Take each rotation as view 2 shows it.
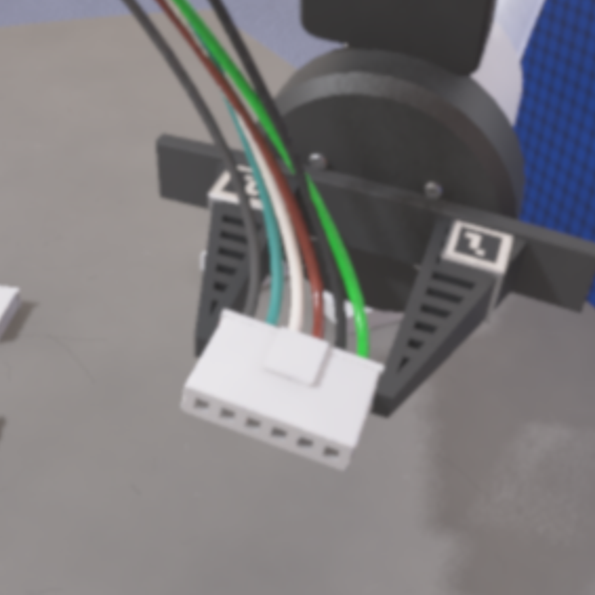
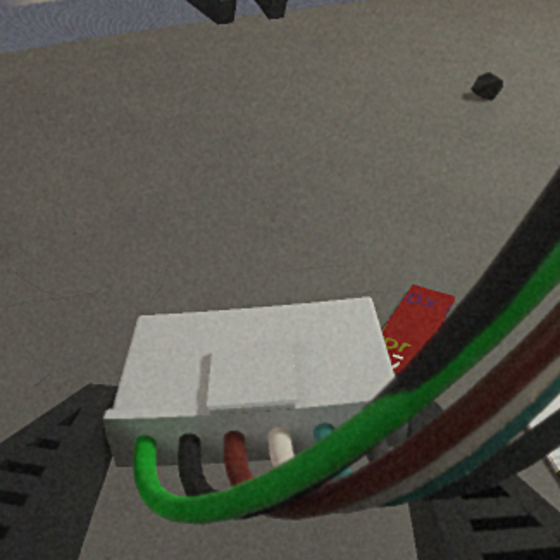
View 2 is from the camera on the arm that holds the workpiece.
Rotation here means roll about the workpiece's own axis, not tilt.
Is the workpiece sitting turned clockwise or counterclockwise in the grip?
counterclockwise
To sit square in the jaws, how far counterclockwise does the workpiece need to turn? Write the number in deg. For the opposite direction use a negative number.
-7
